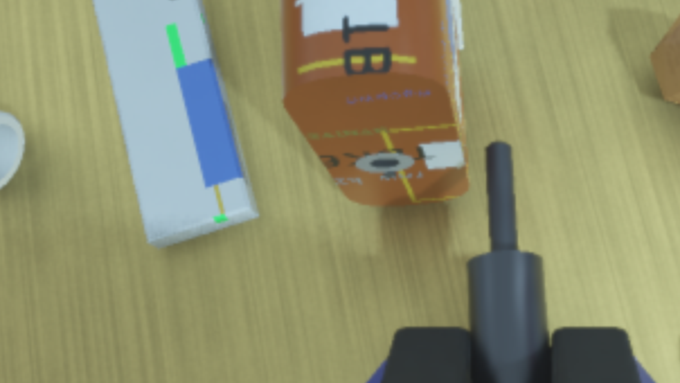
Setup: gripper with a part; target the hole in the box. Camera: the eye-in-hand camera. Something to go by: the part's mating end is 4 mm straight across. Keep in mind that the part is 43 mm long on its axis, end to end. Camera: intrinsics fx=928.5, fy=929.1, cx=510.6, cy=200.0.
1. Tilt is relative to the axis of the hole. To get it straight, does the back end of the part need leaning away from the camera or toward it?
Away from the camera
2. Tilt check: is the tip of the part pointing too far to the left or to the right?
right
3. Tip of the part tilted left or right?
Right
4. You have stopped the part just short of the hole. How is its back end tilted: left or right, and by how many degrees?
Left, 2°
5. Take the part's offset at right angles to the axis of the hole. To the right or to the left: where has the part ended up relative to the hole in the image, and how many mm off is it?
To the right, 16.8 mm
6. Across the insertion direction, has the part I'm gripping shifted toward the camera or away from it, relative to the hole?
It has shifted toward the camera.
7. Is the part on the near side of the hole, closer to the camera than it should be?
Yes
